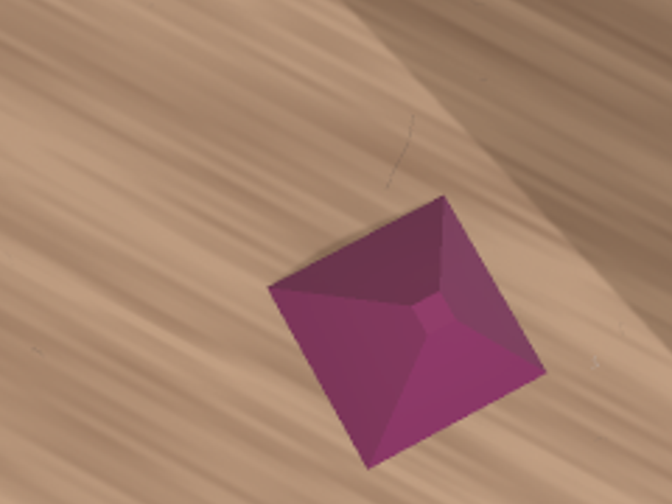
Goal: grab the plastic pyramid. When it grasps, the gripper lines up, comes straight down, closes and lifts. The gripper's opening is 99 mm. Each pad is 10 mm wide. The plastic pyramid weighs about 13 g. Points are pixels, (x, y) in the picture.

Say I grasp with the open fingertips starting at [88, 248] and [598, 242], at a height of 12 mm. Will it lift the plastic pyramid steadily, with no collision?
No
